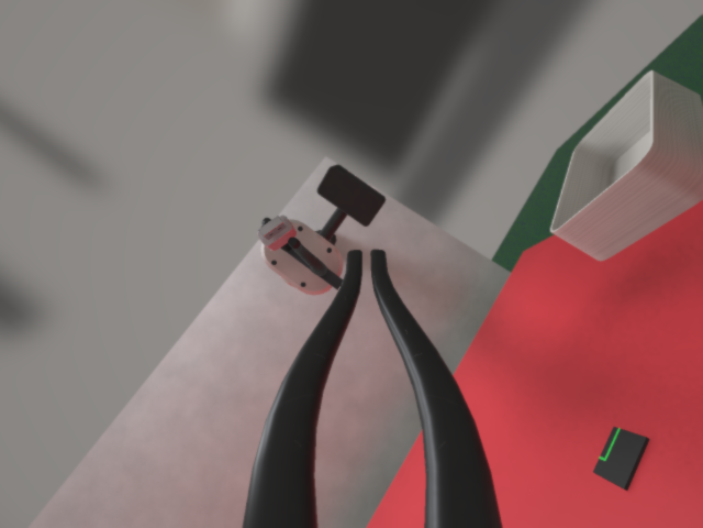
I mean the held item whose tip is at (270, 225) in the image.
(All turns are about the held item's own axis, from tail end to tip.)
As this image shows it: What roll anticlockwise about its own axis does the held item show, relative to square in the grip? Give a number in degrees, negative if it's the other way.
-16
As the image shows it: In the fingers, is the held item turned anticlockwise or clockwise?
Clockwise
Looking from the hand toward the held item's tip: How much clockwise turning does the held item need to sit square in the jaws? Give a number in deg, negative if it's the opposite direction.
16
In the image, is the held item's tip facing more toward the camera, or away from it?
Toward
